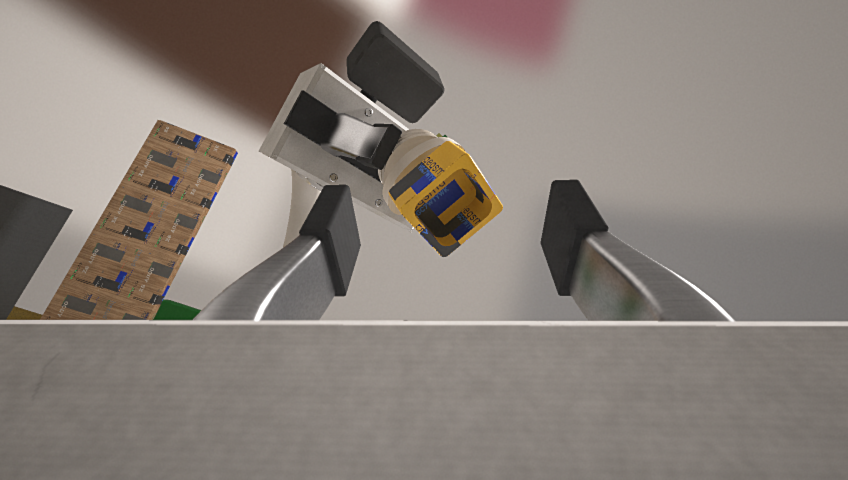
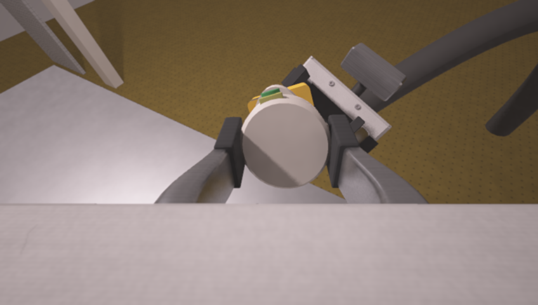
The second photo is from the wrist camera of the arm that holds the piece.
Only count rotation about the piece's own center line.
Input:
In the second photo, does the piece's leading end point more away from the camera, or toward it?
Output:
Away
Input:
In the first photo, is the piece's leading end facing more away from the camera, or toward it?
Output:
Toward
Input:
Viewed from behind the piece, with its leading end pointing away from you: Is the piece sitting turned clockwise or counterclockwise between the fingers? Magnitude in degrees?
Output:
15 deg counterclockwise
